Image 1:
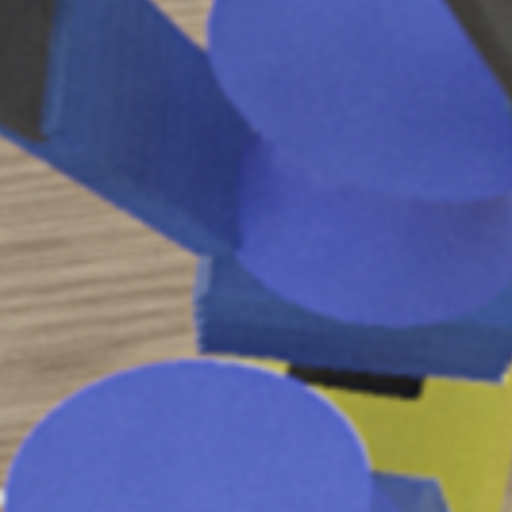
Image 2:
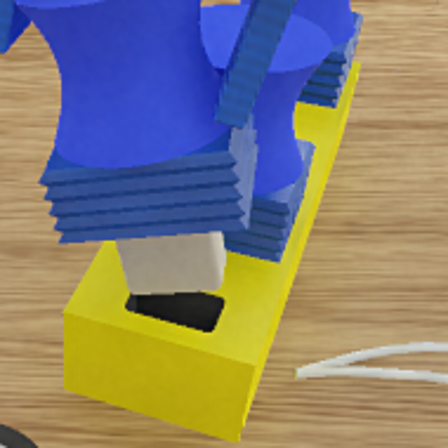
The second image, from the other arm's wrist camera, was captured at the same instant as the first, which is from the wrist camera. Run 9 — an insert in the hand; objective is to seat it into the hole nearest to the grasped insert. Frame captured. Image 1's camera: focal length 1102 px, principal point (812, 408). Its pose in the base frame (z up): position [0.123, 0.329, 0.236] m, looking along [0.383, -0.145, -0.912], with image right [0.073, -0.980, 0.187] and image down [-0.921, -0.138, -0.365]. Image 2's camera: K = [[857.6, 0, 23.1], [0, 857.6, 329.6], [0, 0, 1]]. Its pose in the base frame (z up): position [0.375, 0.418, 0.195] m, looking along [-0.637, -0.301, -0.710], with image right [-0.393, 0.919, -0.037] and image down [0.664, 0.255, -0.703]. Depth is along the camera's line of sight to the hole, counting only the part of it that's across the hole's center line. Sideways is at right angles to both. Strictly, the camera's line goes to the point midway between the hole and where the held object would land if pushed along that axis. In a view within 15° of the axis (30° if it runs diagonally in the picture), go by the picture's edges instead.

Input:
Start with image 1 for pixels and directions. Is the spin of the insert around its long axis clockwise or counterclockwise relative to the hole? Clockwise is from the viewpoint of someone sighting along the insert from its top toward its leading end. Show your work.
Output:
Across its leading end, its midline runs from (281, 326) to (419, 342)
Matched to the hole, that would run from (283, 316) to (418, 351)
So it's rolled about 10° counterclockwise
Answer: counterclockwise
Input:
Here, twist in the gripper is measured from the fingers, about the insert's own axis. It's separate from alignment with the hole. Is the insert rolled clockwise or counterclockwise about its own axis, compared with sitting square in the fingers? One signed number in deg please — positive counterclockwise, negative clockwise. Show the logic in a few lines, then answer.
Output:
Across its leading end, its midline runs from (281, 326) to (419, 342)
Square in the fingers, that would run from (281, 324) to (419, 344)
So it's rolled about 2° counterclockwise
Answer: 2
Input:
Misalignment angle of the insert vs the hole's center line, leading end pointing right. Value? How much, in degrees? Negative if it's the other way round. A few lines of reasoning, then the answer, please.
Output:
Leading end at (352, 334)
50 mm back along its center line: (382, 198)
If it were straight, that would be at (283, 183)
The difference has a component of 84.3 px right
At about 7.42 px/mm, that's 84.3 / 7.42 = 11.4 mm
Its top leans asin(11.4 / 50) = 13° that way, so its leading end points left
Answer: -13
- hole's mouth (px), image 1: (361, 357)
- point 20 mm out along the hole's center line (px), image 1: (340, 310)
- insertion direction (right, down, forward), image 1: [-0.19, 0.37, 0.91]
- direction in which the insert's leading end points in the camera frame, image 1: [-0.43, 0.34, 0.84]
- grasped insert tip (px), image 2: (177, 276)
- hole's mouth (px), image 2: (175, 304)
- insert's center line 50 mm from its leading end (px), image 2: (140, 106)
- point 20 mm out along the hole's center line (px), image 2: (181, 247)
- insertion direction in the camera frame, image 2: [0.04, 0.70, 0.71]
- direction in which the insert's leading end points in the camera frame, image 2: [0.28, 0.73, 0.62]
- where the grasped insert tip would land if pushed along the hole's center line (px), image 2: (174, 304)
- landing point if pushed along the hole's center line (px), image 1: (362, 357)
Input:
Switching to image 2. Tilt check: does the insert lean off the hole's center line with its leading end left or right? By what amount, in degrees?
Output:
right, 15°
